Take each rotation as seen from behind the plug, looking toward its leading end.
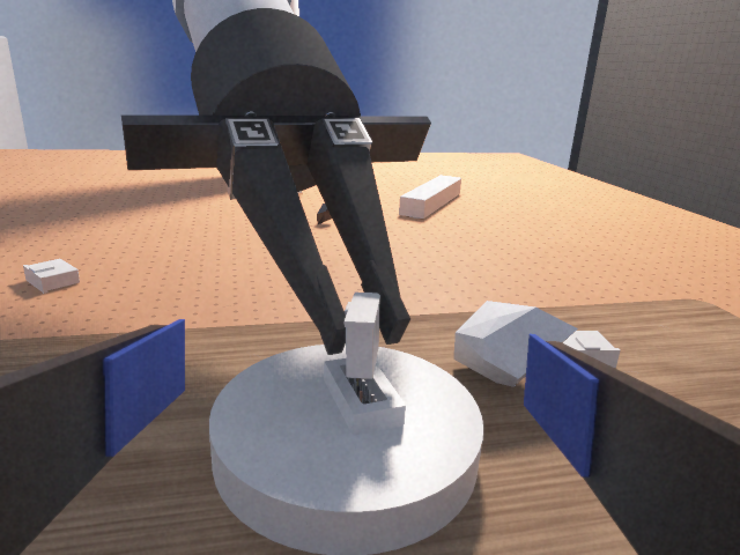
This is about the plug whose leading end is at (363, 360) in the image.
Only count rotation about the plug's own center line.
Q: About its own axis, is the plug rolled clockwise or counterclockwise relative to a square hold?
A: clockwise

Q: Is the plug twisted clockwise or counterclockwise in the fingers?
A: clockwise
